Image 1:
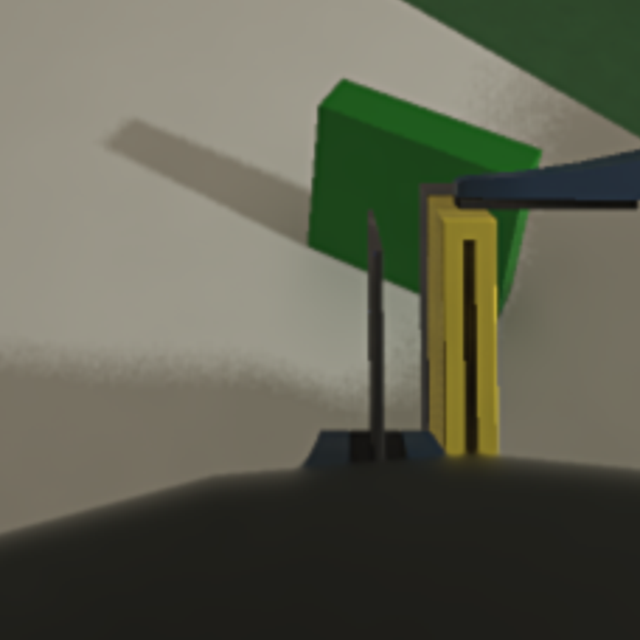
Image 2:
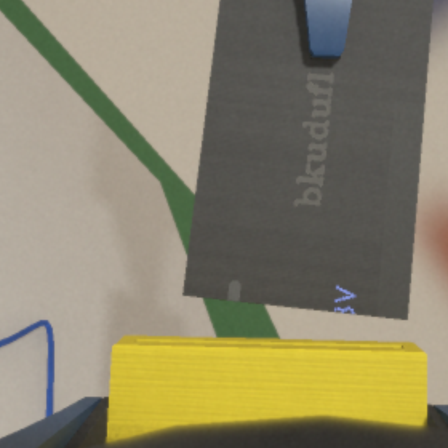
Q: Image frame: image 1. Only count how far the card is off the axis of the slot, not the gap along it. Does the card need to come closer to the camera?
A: No.
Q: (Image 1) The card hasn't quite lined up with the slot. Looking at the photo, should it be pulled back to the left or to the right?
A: It should be pulled back to the right.
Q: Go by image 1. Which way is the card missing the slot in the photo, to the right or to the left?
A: It's missing it to the left.
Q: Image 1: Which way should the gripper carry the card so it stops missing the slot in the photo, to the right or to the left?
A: It should carry it to the right.
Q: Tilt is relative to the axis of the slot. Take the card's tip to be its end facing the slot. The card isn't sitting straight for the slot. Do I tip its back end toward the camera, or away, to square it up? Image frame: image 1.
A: Away
